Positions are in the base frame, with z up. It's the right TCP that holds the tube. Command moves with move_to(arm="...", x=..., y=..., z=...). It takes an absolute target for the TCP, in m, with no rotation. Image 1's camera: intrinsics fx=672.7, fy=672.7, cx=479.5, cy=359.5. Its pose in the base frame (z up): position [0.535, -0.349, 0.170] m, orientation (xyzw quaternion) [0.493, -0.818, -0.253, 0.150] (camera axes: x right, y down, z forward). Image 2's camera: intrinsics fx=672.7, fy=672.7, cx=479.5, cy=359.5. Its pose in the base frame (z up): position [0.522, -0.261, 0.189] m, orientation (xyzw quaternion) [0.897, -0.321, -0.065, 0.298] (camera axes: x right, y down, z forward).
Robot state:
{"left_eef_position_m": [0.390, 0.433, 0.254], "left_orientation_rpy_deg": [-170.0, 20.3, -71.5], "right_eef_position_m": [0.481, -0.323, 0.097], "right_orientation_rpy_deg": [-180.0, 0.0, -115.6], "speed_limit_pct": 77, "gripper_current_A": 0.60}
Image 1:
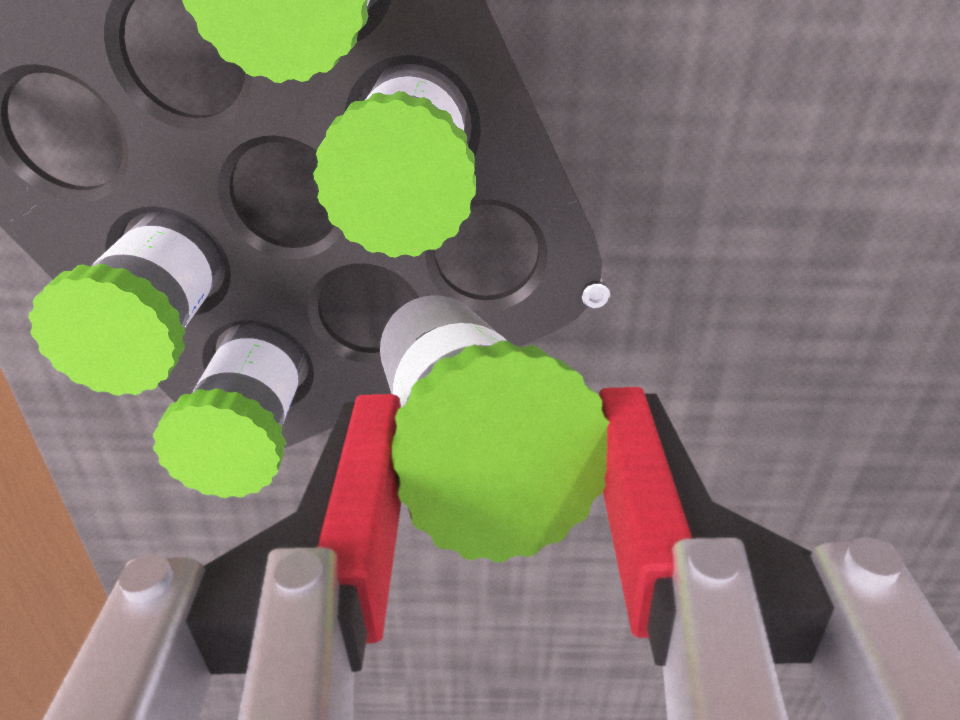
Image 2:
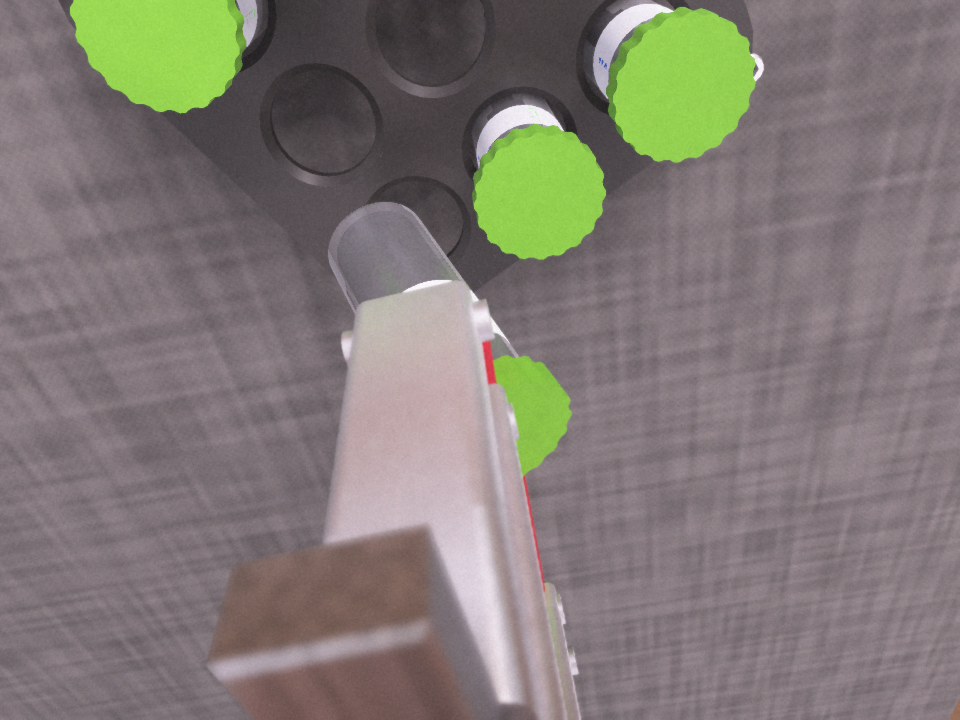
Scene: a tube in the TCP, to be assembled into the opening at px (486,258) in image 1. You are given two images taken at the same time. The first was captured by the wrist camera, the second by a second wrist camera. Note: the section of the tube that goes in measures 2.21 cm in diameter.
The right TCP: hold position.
move_to(arm="right", x=0.481, y=-0.323, z=0.097)

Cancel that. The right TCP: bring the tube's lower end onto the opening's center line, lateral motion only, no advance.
move_to(arm="right", x=0.481, y=-0.336, z=0.097)
